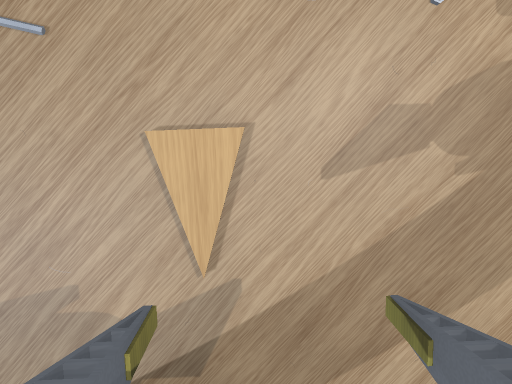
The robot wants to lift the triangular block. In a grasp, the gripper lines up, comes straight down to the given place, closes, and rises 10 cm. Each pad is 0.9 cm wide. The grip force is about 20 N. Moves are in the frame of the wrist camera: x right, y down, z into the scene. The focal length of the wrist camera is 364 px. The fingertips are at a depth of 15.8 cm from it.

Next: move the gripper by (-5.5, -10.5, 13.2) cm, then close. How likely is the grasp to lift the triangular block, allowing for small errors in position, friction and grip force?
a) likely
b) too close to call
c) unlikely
b
